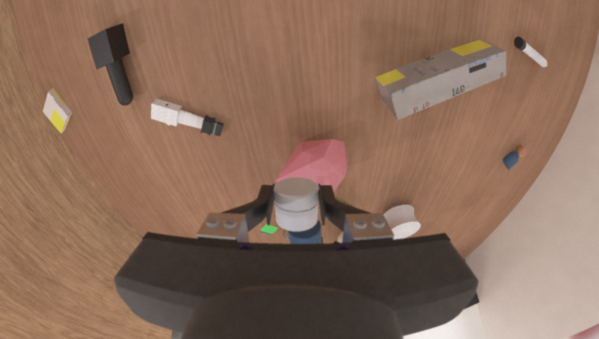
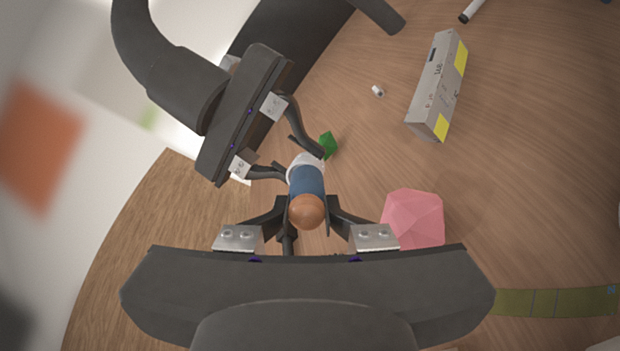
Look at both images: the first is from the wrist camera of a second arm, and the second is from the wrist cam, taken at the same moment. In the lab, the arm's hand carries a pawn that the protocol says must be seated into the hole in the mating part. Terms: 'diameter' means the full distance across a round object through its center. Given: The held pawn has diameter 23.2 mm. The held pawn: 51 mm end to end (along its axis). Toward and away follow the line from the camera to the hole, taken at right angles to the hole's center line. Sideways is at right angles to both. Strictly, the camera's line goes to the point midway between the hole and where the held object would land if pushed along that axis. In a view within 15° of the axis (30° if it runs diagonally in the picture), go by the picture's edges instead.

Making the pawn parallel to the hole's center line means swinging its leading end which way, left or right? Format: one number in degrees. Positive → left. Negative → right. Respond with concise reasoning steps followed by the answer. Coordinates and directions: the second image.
Leading end at [307, 179]
50 mm back along its center line: [306, 222]
If it were straight, that would be at [288, 219]
The difference has a component of 17.1 px right
At about 1.92 px/mm, that's 17.1 / 1.92 = 8.9 mm
Its back end leans asin(8.9 / 50) = 10° that way, so its leading end points left
=> -10

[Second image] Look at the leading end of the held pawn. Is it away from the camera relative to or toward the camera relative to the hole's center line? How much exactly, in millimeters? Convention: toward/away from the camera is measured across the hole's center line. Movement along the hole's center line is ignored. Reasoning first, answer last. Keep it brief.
The second image: leading end at [307, 179], hole at [303, 178]
The first image: leading end at [304, 225], hole at [296, 218]
Let g be the gap along the axis, d the offset away from the second image's camera, and s the offset to the right in the second image
s ≈ 2.8 mm
In the second image it looks -0.6 mm out along the axis: 0.46 g + 0.89 d - 0.02 s = -0.6
In the first image it looks 5.0 mm out along the axis: 0.82 g - 0.11 d - 0.56 s = 5.0
Solving: g = 7.4 mm, d = -4.4 mm
=> 4.4 mm toward
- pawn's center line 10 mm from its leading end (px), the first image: [305, 235]
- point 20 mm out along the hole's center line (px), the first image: [296, 241]
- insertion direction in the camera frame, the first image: [0.00, -0.93, -0.38]
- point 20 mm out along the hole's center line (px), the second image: [297, 190]
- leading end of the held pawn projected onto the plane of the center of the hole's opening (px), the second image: [309, 175]
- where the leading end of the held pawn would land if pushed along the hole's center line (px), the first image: [304, 216]
